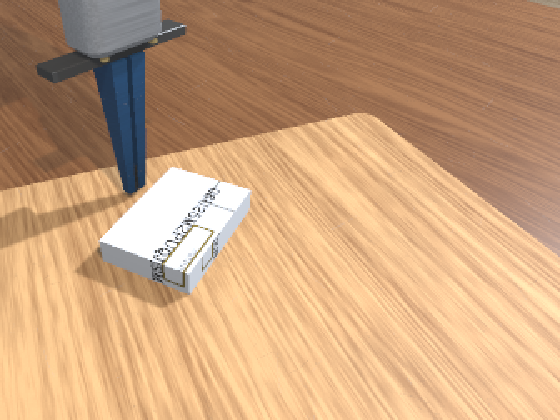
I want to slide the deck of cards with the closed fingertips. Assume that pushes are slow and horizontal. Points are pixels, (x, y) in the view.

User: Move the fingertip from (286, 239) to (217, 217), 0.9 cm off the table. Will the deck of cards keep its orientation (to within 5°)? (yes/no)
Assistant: no
